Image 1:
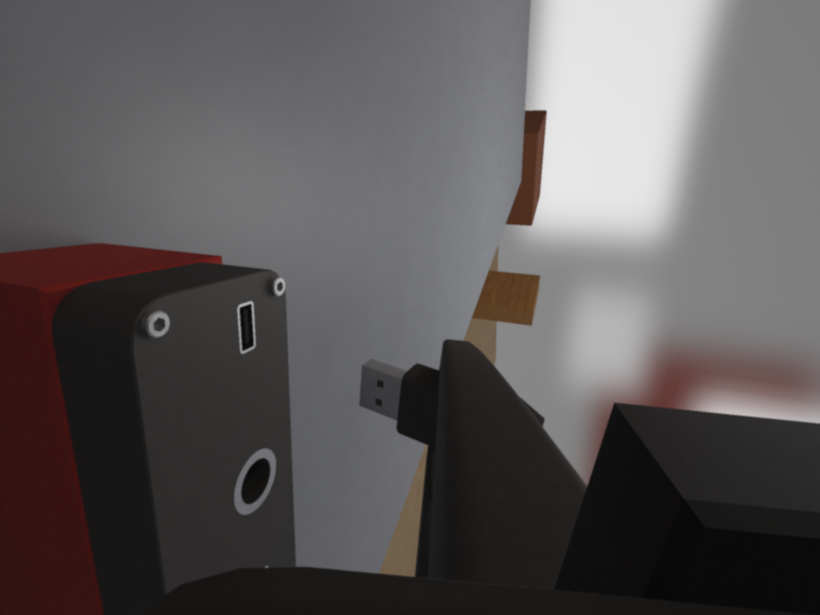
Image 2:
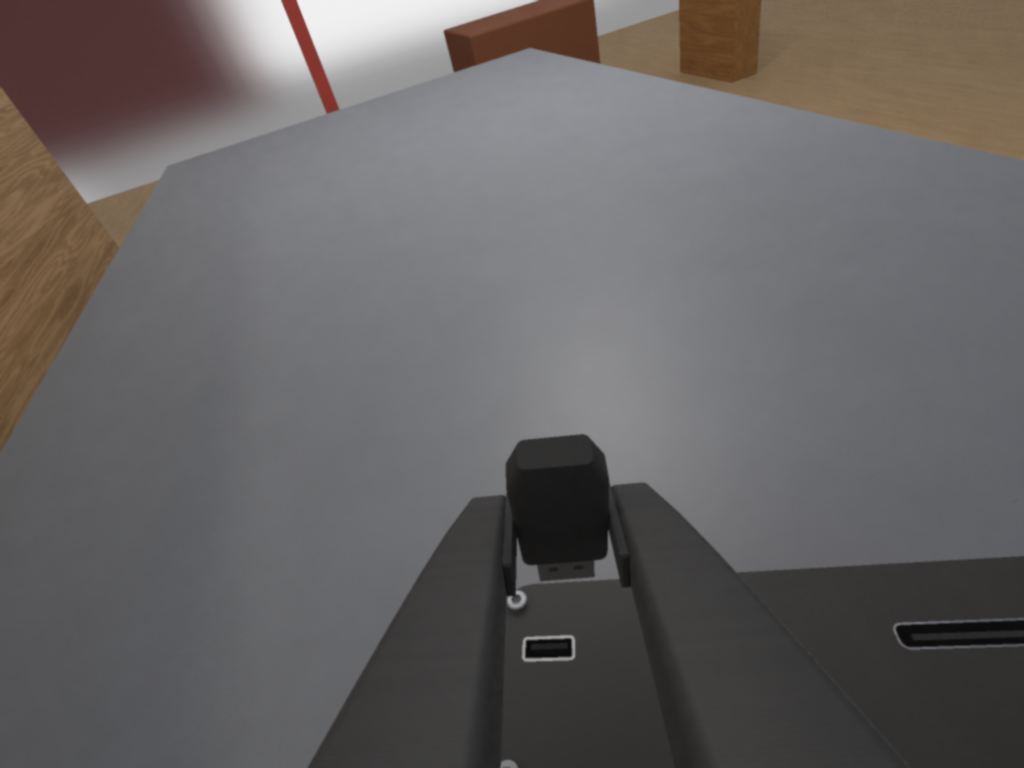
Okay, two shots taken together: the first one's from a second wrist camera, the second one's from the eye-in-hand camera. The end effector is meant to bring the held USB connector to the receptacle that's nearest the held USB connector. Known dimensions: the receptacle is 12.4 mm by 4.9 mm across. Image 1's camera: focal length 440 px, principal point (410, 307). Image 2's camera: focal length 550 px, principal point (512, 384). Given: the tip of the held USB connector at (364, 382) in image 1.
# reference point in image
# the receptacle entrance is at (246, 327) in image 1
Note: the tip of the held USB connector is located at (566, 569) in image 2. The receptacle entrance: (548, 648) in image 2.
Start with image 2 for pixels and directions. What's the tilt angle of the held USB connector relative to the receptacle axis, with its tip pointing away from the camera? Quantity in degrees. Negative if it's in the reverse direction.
8
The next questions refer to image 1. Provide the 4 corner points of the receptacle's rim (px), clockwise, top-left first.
(238, 307), (251, 303), (253, 346), (241, 351)
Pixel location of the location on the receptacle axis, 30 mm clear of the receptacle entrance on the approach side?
(345, 343)
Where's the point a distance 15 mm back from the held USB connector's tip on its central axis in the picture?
(417, 401)
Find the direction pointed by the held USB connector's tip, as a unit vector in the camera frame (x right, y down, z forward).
[-0.89, -0.25, 0.39]
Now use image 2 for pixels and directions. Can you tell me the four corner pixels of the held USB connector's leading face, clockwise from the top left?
(538, 562), (592, 558), (595, 577), (539, 582)
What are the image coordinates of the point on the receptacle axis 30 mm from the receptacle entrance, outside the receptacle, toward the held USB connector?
(525, 589)
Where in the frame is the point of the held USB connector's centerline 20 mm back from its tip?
(561, 525)
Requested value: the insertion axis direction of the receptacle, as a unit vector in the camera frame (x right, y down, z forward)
[0.22, 0.75, 0.63]
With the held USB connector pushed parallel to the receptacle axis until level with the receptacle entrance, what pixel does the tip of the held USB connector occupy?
(586, 641)
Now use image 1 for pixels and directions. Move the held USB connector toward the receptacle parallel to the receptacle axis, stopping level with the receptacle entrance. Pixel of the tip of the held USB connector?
(252, 360)
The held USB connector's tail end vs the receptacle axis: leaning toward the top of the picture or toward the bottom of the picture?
down
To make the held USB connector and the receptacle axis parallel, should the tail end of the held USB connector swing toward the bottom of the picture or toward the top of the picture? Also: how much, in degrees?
8° up
